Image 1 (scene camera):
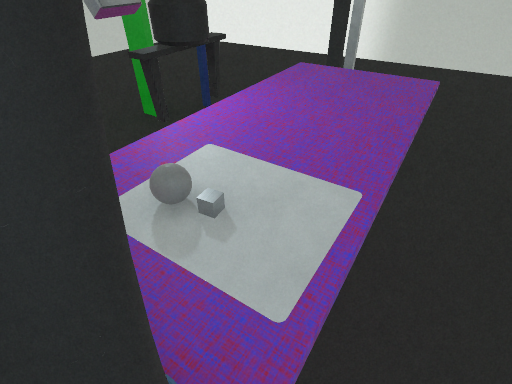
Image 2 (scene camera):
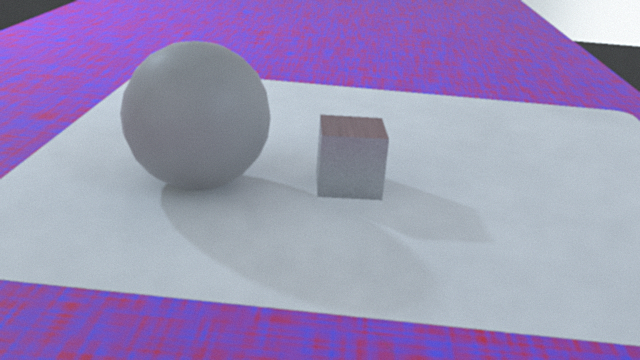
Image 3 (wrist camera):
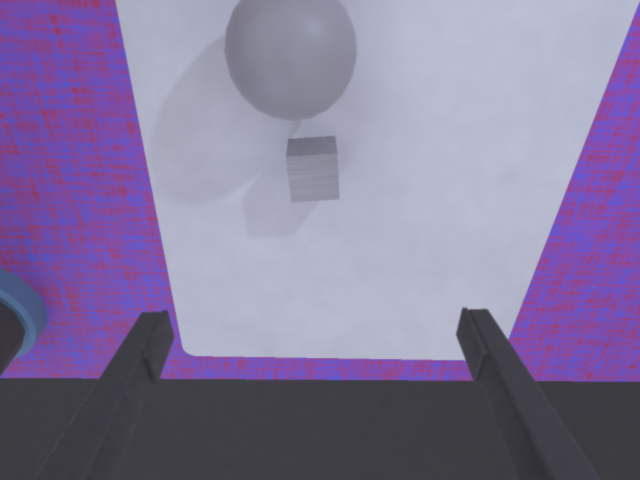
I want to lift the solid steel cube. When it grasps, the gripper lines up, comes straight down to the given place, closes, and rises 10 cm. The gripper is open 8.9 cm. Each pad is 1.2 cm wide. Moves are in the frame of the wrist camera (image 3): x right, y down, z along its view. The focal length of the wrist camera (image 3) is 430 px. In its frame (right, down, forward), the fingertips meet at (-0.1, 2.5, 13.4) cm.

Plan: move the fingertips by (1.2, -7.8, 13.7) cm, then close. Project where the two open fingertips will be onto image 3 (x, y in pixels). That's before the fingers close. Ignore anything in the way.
(265, 157) and (407, 156)

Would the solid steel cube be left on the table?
No
